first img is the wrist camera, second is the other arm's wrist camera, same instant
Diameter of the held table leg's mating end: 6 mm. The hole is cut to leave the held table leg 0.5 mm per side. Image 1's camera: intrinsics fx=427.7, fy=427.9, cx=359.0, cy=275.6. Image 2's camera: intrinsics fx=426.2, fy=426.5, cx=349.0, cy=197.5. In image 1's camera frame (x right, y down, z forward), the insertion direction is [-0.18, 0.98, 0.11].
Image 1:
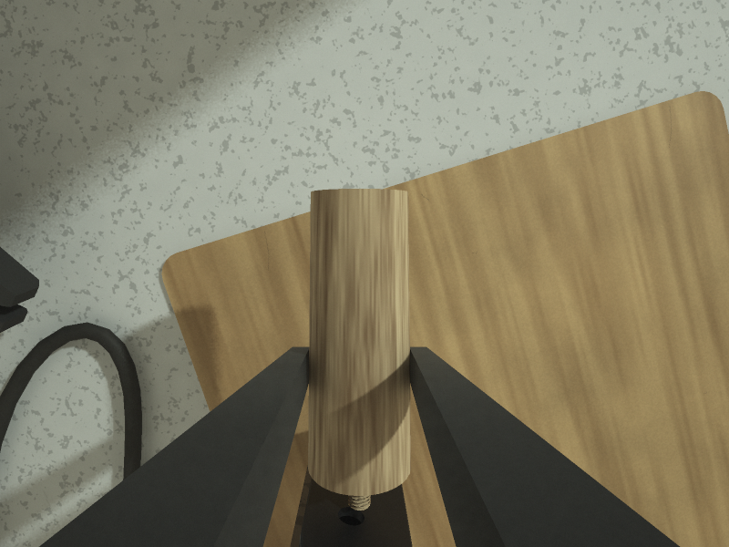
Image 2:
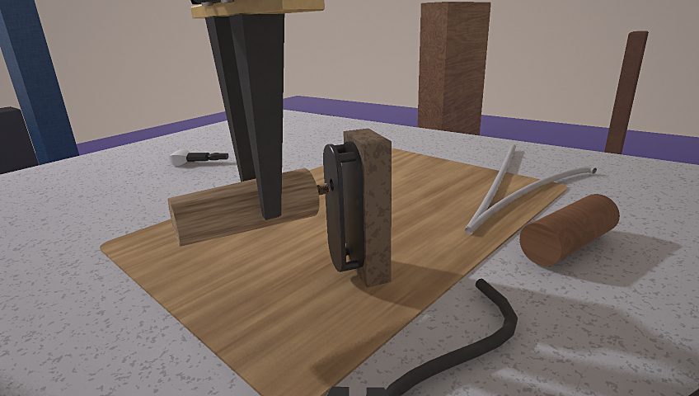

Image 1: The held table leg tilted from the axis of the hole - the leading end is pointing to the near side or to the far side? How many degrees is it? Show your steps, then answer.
If it were straight, the held table leg would be seen about 56° from end-on
It's seen about 55° from end-on
Its tail end leans 56 - 55 = 1° to the near side, so its leading end points to the far side
Answer: Far side, 1°
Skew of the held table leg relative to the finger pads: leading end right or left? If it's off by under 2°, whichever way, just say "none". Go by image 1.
none
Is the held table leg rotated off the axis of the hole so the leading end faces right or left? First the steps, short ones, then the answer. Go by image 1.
Leading end at (359, 503)
50 mm back along its center line: (359, 316)
If it were straight, that would be at (394, 319)
The difference has a component of 34.9 px left
At about 4.02 px/mm, that's 34.9 / 4.02 = 8.7 mm
Its tail end leans asin(8.7 / 50) = 10° that way, so its leading end points right
Answer: Right
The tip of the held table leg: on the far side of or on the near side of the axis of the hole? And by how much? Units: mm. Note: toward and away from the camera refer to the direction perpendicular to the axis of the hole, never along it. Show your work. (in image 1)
Image 1: leading end at (359, 503), hole at (351, 515)
Image 2: leading end at (327, 188), hole at (331, 184)
Let g be the gap along the axis, d the offset away from image 1's camera, and s the offset to the right in image 1
s ≈ 1.5 mm
In image 1 it looks 3.2 mm out along the axis: 0.82 g + 0.58 d = 3.2
In image 2 it looks 1.3 mm across the axis (down is positive): 0.88 d - 0.47 s = 1.3
Solving: g = 2.3 mm, d = 2.3 mm
Answer: Far side, 2.3 mm
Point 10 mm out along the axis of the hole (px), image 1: (358, 480)
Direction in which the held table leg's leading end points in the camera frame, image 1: [0.00, 0.99, 0.12]
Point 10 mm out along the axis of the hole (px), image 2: (314, 187)
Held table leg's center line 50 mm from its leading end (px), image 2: (237, 208)
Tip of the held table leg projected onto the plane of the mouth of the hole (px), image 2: (330, 187)
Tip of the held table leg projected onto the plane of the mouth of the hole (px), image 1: (358, 511)
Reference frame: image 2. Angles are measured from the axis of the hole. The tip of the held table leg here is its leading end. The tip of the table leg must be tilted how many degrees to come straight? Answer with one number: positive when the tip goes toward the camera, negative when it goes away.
+10°
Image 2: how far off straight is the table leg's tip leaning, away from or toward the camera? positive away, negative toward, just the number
+10°
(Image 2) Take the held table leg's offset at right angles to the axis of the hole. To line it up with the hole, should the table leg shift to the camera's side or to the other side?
the camera's side
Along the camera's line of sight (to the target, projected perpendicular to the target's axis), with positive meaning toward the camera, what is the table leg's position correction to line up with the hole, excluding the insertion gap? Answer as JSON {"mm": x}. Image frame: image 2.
{"mm": 2.4}
